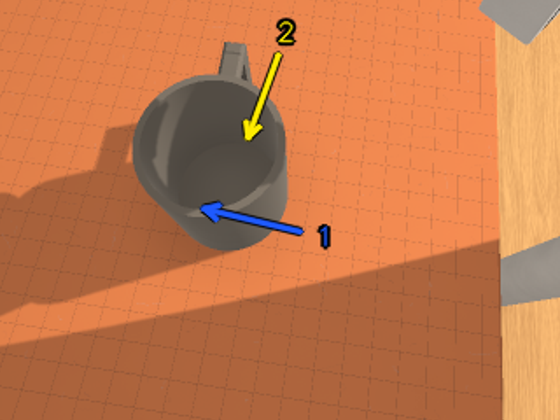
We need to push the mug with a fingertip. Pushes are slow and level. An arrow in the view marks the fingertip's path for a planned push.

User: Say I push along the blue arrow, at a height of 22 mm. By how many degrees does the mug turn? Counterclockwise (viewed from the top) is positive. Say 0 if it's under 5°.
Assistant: -42
